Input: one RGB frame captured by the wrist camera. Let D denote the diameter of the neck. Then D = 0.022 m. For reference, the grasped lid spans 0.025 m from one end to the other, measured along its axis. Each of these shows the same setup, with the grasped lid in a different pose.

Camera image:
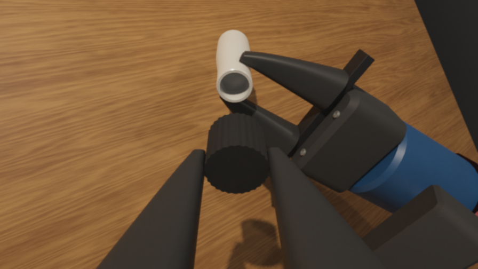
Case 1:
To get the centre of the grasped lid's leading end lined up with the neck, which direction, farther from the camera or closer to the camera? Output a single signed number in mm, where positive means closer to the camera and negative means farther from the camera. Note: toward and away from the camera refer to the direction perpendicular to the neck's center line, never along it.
8.7
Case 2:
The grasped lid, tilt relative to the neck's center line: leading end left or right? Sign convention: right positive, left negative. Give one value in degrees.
0
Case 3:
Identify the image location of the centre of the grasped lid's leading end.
(235, 136)
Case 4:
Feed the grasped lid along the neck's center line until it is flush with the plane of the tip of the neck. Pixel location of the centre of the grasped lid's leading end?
(234, 99)
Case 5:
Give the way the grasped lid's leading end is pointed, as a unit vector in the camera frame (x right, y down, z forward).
[-0.03, -0.56, 0.83]

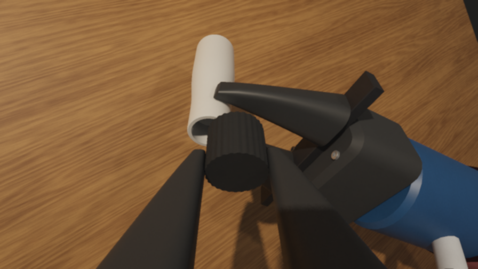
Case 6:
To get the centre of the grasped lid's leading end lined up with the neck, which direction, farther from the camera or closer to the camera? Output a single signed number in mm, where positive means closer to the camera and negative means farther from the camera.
-1.8
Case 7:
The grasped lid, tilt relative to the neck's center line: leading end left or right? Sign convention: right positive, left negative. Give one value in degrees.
0
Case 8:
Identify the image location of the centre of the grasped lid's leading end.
(235, 132)
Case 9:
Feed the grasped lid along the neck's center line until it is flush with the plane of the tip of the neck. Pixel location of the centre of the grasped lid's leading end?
(235, 130)
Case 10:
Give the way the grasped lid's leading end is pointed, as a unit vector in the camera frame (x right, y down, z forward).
[-0.03, -0.69, 0.72]

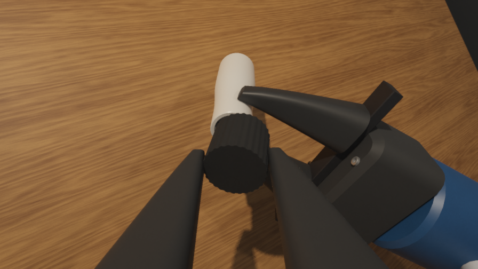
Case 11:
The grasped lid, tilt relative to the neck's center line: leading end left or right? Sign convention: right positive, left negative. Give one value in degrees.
7
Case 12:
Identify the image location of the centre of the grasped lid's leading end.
(242, 136)
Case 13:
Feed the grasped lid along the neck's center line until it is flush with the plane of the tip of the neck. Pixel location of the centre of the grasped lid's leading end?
(242, 130)
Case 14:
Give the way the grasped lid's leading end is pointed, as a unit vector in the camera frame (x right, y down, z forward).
[0.14, -0.56, 0.82]

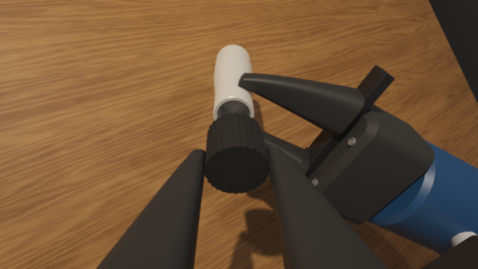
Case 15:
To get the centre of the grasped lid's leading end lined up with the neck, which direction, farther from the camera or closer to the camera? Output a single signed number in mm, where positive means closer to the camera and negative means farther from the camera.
3.8
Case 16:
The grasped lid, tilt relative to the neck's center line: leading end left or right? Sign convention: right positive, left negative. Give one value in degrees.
-2
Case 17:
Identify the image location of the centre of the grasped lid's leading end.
(234, 136)
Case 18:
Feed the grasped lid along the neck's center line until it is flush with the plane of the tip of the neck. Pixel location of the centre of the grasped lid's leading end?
(234, 121)
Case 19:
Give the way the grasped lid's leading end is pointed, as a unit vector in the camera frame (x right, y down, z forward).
[-0.06, -0.57, 0.82]

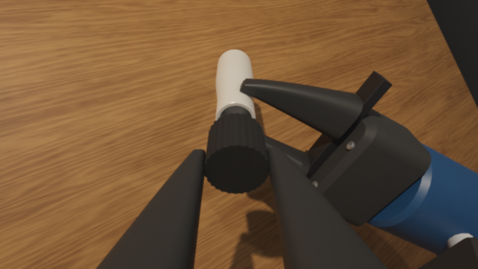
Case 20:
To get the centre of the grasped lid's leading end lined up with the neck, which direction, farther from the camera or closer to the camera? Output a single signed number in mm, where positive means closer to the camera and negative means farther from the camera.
0.0
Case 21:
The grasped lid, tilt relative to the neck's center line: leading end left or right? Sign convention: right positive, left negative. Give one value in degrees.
0
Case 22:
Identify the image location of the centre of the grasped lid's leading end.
(236, 136)
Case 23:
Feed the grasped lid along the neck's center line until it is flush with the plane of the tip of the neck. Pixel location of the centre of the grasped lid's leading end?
(235, 120)
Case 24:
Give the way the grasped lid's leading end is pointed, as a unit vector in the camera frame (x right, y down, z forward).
[-0.03, -0.56, 0.83]

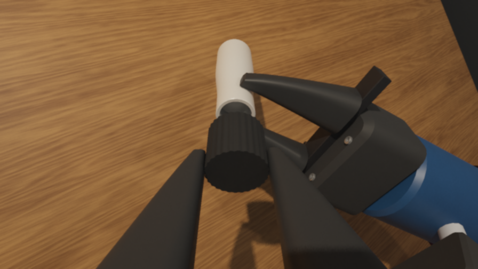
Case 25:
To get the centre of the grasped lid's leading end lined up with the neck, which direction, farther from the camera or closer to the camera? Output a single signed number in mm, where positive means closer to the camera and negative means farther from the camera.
-2.0
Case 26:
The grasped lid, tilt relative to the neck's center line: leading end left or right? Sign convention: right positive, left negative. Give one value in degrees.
0
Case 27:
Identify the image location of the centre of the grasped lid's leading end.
(236, 133)
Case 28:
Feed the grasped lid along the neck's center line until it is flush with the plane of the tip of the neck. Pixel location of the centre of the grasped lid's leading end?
(235, 112)
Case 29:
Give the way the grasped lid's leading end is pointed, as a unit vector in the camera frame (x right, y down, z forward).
[-0.02, -0.65, 0.76]

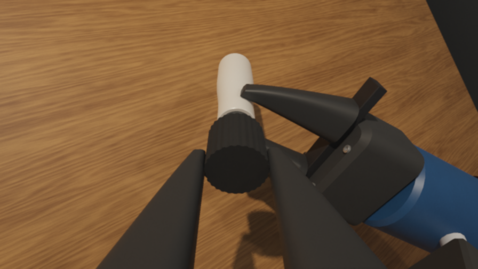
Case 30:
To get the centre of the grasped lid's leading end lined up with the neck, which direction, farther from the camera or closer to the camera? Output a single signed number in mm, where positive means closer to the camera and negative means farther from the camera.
-5.2
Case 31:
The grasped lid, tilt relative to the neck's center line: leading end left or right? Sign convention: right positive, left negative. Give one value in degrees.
0
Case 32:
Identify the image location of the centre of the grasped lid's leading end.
(236, 136)
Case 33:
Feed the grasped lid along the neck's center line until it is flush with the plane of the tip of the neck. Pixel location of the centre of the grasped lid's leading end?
(235, 116)
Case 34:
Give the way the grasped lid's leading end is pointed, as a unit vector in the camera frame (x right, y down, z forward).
[-0.03, -0.56, 0.83]

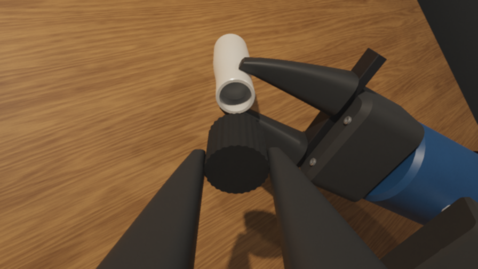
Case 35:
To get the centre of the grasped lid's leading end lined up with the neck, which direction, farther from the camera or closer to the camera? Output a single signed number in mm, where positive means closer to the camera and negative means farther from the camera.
9.2
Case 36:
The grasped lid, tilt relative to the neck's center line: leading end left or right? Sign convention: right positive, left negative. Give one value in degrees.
2
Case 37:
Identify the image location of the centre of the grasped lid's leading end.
(236, 136)
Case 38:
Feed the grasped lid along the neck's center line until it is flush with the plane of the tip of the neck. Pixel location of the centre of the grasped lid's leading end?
(233, 111)
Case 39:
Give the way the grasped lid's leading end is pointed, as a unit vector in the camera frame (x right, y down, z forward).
[-0.03, -0.56, 0.83]
